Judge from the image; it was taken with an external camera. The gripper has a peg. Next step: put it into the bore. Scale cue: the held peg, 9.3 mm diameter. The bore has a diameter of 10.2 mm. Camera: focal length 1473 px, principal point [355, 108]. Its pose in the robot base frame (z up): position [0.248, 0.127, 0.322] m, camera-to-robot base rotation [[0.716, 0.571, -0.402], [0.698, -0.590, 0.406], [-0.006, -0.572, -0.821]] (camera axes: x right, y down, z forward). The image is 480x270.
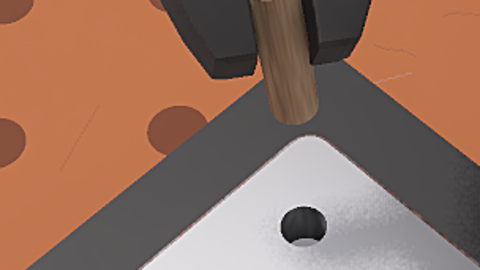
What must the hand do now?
Tilt the peg's upper end 4° right, pivoting on its bottom. Then slide it straight in.
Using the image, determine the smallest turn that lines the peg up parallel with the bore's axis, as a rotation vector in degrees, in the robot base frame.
[-3, 3, 0]
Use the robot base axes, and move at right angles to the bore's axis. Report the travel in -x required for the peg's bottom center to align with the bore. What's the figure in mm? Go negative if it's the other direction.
-0.1
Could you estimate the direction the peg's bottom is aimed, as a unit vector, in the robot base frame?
[0.04, 0.06, -1.00]
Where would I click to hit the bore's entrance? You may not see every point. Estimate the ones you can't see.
[303, 226]
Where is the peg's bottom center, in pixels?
[295, 107]
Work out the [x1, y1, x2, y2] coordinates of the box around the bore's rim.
[280, 206, 326, 246]
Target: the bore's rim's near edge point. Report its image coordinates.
[305, 247]
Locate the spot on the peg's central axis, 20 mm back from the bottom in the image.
[282, 44]
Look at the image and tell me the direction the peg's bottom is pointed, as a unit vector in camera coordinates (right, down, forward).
[0.08, 0.56, 0.82]
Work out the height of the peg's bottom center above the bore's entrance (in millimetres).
44.7
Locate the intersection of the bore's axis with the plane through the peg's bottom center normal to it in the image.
[295, 107]
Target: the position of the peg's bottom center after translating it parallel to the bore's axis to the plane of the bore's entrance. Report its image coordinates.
[303, 225]
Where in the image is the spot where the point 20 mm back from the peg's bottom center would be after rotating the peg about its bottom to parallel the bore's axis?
[290, 43]
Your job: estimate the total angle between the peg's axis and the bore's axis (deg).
4
